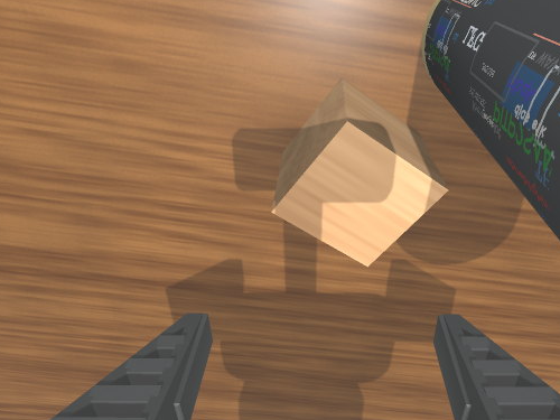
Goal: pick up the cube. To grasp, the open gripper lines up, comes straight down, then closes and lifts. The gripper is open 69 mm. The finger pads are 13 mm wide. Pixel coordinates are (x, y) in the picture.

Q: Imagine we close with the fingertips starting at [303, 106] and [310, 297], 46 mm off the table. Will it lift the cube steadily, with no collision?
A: No.
